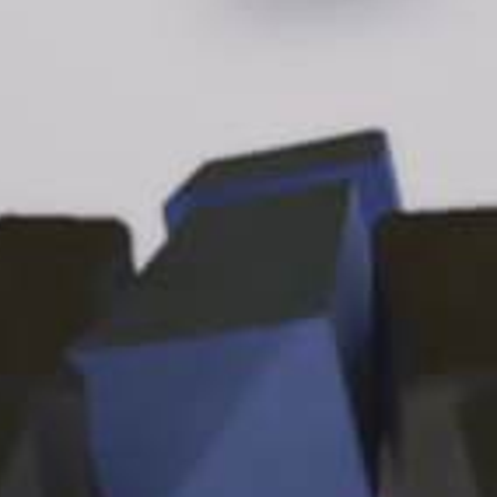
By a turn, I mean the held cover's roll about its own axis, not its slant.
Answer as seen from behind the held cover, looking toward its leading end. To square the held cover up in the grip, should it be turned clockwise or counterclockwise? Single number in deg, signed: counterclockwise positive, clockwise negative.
-10
